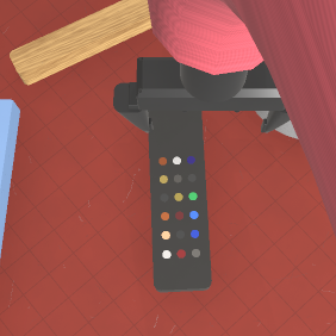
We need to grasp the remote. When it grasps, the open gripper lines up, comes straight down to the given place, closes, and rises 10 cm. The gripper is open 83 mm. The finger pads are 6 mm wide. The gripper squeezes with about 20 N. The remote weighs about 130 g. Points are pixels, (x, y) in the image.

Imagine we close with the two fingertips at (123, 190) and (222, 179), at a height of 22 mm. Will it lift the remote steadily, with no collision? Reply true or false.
false
